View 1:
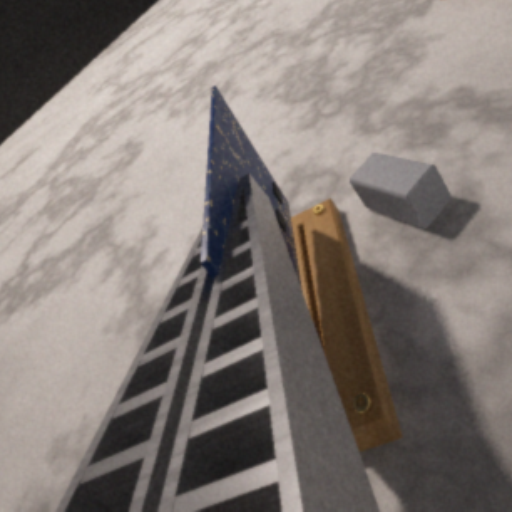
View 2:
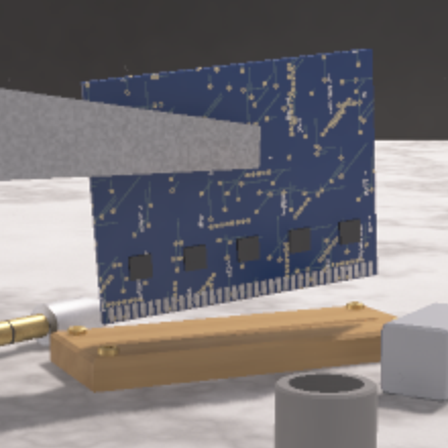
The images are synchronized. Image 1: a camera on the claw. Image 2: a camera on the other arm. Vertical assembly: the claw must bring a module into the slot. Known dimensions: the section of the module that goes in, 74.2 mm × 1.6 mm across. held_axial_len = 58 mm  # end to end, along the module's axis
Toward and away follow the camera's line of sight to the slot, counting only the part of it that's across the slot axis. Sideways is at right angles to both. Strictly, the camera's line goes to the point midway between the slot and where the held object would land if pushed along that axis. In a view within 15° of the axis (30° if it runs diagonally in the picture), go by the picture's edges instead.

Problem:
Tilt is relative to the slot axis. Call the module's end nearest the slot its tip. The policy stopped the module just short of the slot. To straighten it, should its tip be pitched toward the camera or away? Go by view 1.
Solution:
Its tip should be pitched toward the camera.

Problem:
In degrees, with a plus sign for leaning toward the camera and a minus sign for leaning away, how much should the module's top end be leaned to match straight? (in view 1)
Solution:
-7°

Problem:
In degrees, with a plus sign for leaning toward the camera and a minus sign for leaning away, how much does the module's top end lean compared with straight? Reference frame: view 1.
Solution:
+7°

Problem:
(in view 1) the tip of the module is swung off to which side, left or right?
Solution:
left

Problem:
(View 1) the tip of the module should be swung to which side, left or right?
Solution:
right

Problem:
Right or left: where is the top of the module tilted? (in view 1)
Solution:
right
